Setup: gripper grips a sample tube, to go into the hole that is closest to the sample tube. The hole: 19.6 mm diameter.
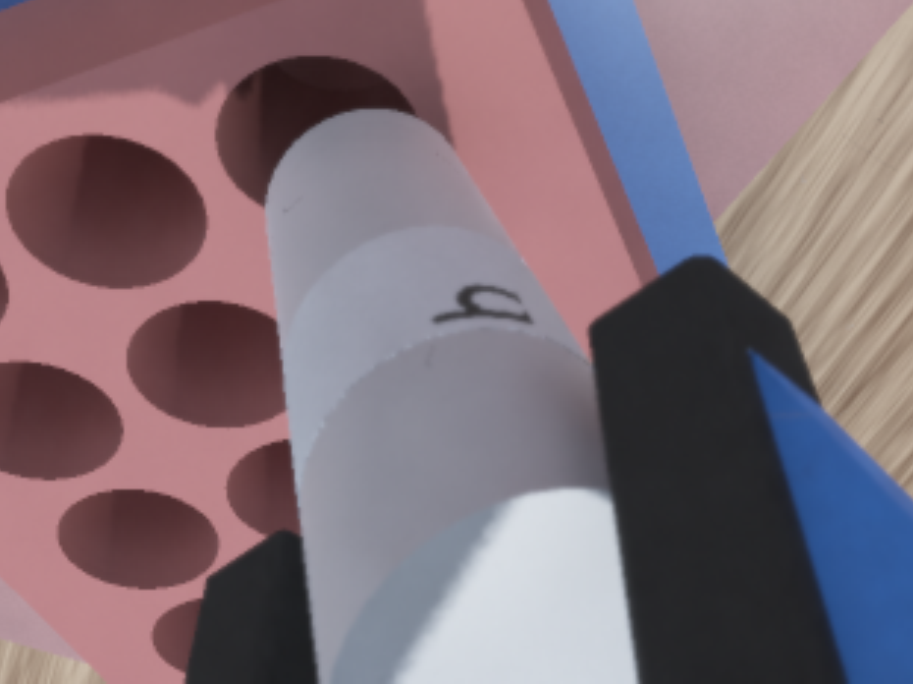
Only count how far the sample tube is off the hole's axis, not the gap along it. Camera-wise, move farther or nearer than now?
Nearer
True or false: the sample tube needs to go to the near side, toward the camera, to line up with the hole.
True
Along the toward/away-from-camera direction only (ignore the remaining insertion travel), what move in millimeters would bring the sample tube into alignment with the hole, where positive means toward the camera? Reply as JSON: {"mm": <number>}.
{"mm": 3.1}
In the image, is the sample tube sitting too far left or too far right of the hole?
Right
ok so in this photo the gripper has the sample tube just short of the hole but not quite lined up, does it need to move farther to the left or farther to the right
farther to the left
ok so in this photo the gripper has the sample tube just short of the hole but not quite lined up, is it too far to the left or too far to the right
too far to the right
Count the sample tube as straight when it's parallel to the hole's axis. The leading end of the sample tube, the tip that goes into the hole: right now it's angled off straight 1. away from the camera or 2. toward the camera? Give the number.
1
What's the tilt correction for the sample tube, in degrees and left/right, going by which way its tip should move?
10° right
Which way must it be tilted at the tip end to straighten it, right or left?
right
